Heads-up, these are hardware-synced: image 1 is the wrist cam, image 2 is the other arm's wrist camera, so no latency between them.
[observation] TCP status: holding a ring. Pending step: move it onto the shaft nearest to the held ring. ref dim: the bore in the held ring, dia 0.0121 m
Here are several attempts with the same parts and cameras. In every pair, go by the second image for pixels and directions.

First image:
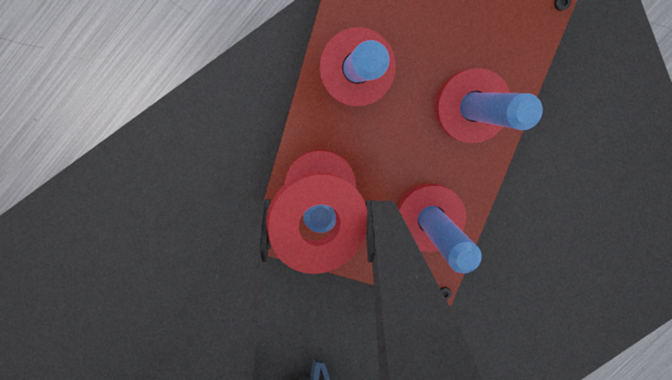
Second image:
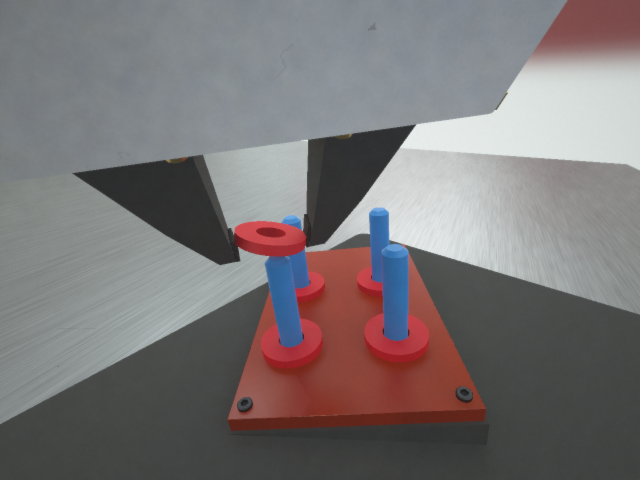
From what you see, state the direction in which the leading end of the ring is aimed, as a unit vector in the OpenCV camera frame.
[-0.15, 0.93, 0.33]

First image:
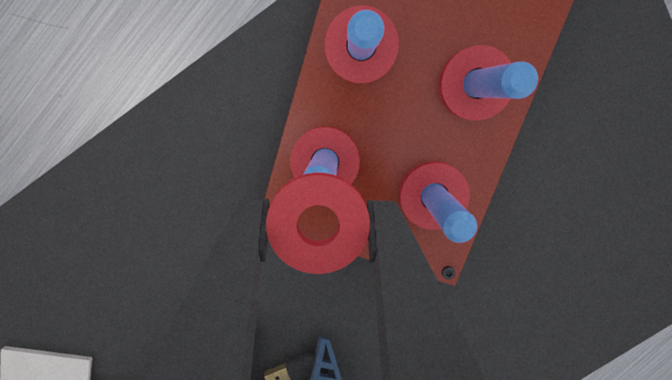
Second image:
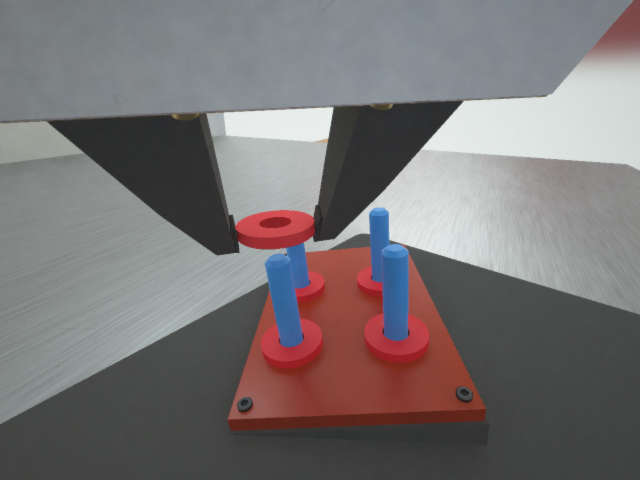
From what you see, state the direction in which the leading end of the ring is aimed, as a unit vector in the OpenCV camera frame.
[0.04, 0.92, 0.40]
